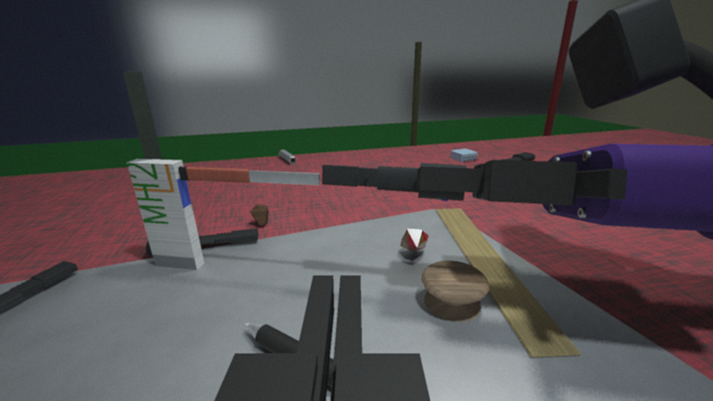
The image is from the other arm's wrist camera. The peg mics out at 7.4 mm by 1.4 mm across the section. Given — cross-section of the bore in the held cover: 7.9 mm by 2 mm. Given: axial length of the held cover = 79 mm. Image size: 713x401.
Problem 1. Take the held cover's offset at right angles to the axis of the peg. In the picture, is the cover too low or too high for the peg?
It's too high in the picture.

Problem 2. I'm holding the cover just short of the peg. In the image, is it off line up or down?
up

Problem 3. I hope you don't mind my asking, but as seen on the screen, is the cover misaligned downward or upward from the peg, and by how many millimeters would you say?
Upward, 2.9 mm
